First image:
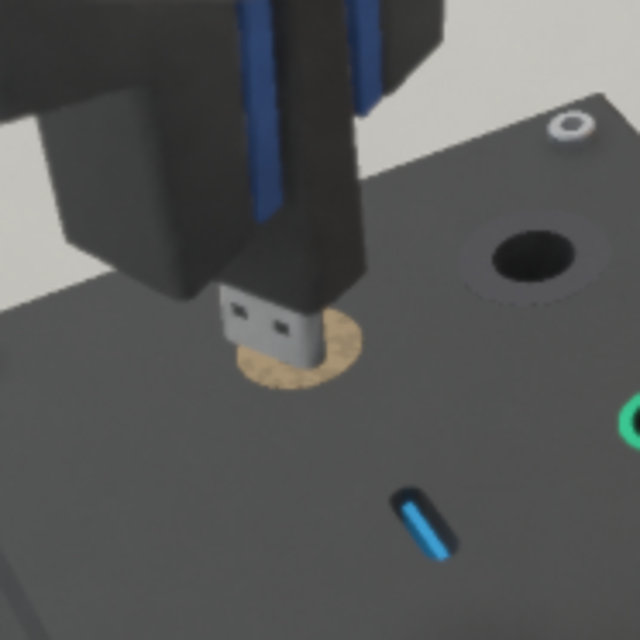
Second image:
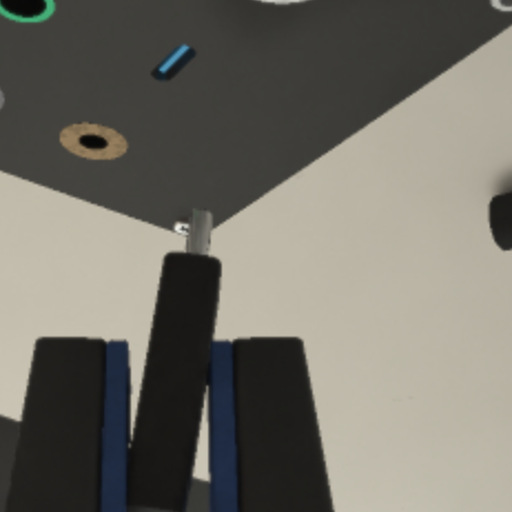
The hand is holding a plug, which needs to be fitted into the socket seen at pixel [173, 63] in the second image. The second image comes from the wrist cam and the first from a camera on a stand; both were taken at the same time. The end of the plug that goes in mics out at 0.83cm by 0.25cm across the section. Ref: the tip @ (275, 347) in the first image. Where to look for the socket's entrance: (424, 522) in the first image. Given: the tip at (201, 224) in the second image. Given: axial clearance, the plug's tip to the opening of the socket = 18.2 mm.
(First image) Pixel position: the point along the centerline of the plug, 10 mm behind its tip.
(263, 232)

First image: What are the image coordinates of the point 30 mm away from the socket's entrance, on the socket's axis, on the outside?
(379, 197)

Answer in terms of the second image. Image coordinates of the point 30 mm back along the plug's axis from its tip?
(161, 470)

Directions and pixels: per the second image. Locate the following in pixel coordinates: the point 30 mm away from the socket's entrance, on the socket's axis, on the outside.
(142, 289)

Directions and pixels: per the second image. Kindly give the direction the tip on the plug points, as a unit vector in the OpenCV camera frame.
[0.15, -0.83, 0.53]

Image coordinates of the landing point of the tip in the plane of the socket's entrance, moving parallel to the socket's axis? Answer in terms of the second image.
(215, 97)

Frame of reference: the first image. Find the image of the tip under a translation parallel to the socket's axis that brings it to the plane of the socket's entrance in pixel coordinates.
(307, 539)

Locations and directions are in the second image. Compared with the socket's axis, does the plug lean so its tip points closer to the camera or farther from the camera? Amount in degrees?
Farther, 1 degree

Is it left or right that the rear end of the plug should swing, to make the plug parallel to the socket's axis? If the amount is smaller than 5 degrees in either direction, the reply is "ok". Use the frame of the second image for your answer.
ok

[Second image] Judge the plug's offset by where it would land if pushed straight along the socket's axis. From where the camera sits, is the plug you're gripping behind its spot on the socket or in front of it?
Behind

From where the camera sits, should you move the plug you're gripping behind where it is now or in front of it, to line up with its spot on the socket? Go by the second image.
In front

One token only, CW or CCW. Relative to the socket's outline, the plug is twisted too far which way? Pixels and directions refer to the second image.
CCW

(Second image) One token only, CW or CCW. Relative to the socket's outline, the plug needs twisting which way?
CW

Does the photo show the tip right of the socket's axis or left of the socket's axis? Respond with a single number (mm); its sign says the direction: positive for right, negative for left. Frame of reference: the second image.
6

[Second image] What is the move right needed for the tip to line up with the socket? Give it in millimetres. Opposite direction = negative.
-6
